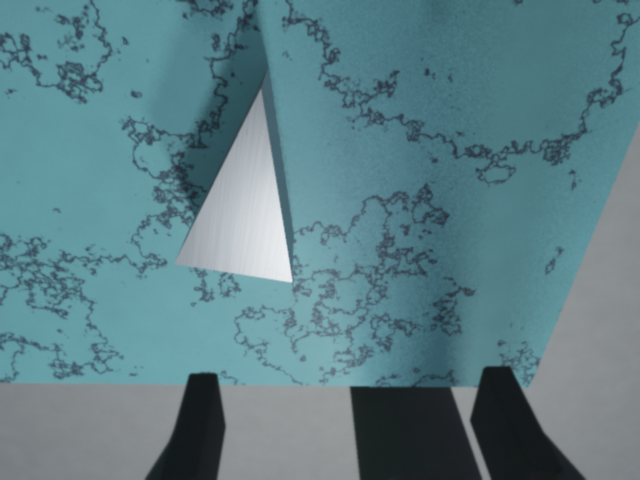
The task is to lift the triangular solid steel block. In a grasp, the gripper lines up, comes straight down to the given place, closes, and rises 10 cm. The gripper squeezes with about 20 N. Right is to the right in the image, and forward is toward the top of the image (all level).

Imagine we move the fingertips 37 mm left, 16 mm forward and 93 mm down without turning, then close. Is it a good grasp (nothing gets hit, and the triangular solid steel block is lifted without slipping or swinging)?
Yes
